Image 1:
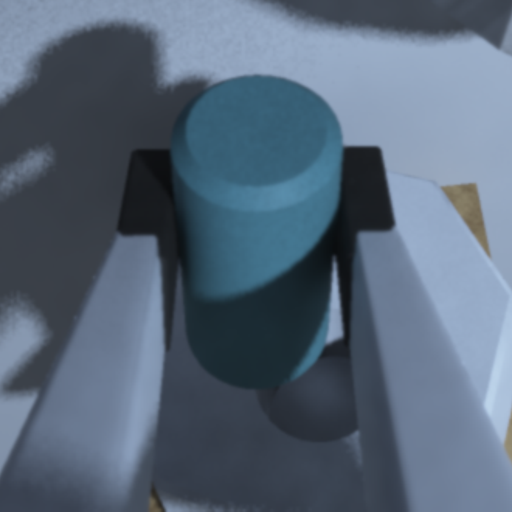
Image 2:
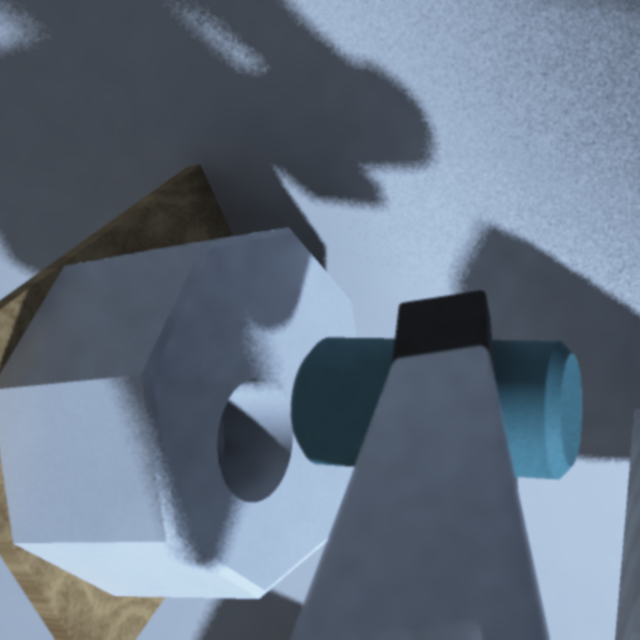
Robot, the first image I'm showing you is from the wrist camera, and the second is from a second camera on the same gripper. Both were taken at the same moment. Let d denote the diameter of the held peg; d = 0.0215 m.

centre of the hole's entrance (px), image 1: (321, 371)
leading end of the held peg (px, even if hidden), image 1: (257, 326)
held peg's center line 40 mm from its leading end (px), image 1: (257, 157)
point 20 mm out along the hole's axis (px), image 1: (307, 307)
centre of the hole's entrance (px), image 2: (257, 438)
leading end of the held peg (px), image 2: (316, 399)
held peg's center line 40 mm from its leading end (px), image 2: (537, 407)
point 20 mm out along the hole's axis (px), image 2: (350, 433)
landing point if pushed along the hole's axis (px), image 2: (239, 405)
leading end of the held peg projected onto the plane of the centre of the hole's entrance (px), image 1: (272, 378)

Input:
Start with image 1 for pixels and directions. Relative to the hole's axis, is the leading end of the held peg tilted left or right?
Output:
left

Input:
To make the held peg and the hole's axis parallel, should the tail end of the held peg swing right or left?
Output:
left

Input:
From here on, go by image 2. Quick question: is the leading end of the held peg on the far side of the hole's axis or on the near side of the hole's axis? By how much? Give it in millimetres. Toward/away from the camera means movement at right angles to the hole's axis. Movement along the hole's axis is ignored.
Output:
near side, 5.2 mm

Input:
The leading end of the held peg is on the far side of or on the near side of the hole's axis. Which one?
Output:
near side
